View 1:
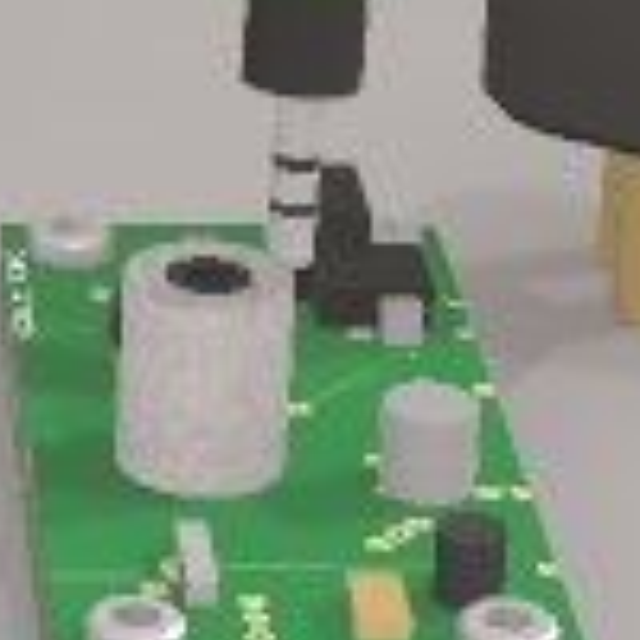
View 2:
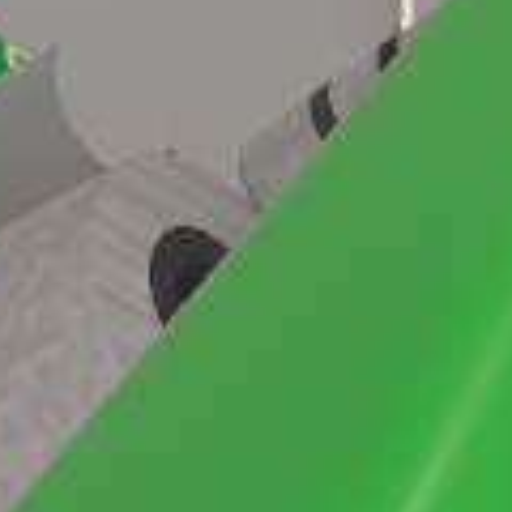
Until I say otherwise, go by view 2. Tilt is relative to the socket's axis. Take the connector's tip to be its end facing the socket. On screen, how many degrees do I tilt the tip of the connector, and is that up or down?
5°, up
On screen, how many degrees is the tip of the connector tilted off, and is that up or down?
5°, down
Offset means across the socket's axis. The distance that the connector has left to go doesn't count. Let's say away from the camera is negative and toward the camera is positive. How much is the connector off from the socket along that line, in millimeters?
-4.8 mm
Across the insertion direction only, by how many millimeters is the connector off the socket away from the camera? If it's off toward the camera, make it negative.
+4.8 mm
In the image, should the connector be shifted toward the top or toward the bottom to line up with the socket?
Toward the bottom
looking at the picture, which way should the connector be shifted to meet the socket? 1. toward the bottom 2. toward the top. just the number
1
